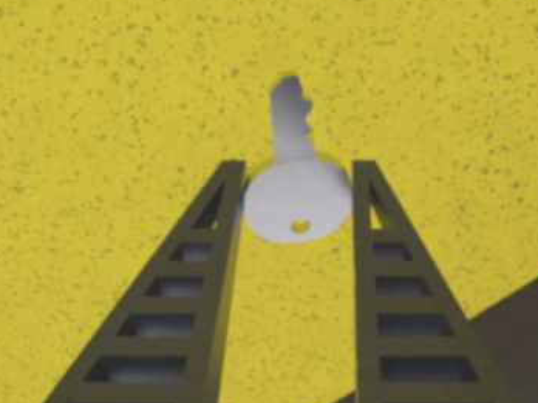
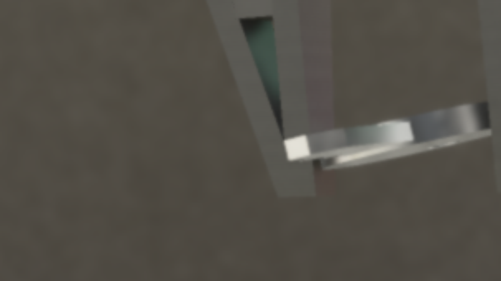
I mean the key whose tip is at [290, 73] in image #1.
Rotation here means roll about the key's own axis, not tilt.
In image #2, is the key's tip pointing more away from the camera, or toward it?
toward

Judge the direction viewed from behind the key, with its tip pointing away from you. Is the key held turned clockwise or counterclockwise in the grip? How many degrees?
11 degrees clockwise

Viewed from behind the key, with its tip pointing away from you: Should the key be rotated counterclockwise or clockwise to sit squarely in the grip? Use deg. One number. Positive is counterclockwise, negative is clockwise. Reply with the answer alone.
11

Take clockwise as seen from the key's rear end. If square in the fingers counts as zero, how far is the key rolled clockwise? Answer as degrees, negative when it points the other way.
11

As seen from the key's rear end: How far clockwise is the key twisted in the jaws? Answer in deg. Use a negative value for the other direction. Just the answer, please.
11
